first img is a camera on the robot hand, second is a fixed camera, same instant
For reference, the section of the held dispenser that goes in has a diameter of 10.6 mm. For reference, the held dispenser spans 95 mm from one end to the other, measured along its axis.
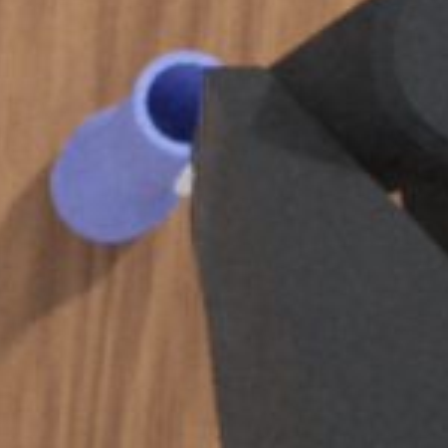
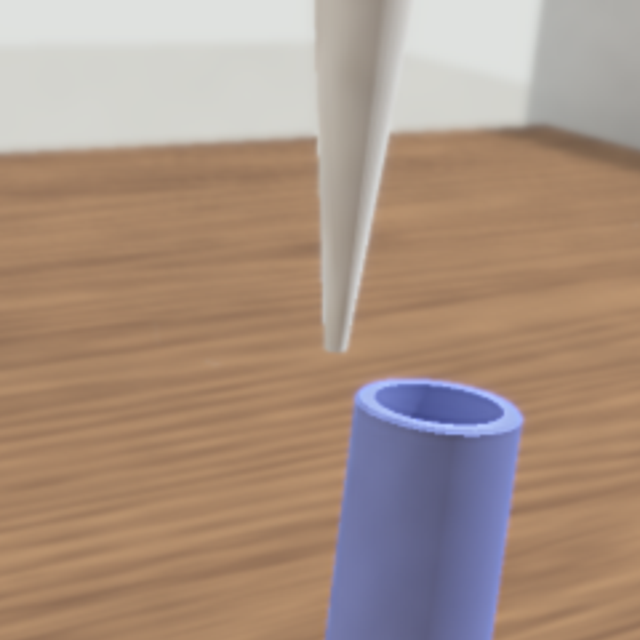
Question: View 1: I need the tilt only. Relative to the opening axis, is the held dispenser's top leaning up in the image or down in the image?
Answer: down
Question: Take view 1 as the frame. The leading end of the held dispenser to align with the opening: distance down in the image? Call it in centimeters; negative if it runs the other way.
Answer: -1.4
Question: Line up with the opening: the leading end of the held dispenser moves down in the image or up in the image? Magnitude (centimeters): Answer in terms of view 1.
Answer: up, 1.4 cm
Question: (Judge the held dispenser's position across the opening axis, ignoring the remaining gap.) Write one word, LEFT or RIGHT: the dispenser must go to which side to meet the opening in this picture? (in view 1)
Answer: RIGHT
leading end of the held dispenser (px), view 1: (181, 187)
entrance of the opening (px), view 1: (187, 103)
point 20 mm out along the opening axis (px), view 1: (218, 72)
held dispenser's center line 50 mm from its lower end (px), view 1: (279, 145)
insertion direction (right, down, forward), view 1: [0.01, 0.17, 0.99]
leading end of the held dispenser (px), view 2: (335, 349)
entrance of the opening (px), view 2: (439, 403)
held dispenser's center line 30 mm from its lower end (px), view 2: (361, 32)
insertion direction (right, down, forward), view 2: [-0.12, 0.97, 0.20]
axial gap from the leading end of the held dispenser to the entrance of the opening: 0.7 cm
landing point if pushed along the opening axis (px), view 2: (326, 418)
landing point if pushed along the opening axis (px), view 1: (172, 193)
